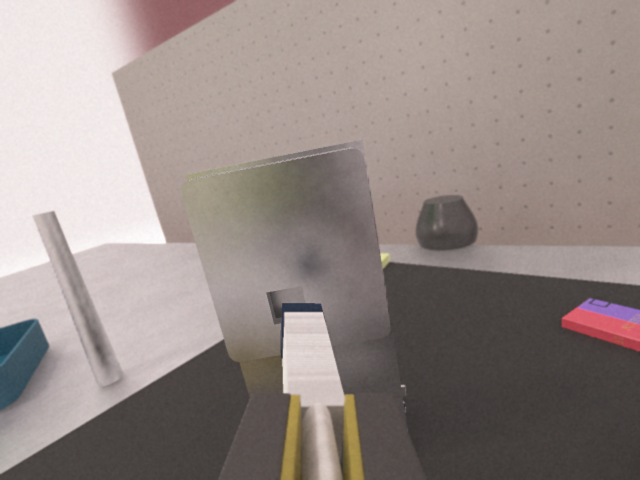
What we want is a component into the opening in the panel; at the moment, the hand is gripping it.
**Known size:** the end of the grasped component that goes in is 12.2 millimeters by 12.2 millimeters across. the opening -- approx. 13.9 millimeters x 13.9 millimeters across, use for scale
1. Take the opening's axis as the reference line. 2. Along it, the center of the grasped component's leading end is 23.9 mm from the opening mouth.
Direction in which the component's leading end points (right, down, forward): [-0.12, -0.29, 0.95]
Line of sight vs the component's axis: 29 deg
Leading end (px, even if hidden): (300, 319)
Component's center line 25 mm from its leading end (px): (306, 368)
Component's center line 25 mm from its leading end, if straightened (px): (294, 367)
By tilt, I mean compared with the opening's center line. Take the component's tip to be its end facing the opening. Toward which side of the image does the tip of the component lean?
Left
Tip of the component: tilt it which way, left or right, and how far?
7° to the right
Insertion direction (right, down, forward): [0.00, -0.27, 0.96]
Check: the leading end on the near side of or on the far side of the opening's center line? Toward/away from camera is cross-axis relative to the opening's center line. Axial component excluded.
Near side
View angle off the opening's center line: 26 deg
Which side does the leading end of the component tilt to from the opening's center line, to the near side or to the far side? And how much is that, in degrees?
0 deg
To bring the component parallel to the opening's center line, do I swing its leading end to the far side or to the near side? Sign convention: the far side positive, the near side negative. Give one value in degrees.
0
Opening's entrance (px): (287, 305)
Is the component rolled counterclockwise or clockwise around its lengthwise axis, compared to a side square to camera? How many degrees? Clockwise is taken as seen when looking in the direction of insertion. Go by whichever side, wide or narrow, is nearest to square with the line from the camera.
10 deg clockwise
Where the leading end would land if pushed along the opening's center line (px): (304, 289)
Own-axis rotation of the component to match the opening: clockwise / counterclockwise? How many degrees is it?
15 deg counterclockwise
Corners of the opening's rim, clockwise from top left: (266, 292), (301, 286), (308, 318), (274, 324)
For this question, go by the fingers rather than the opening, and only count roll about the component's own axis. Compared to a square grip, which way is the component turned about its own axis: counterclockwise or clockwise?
Clockwise
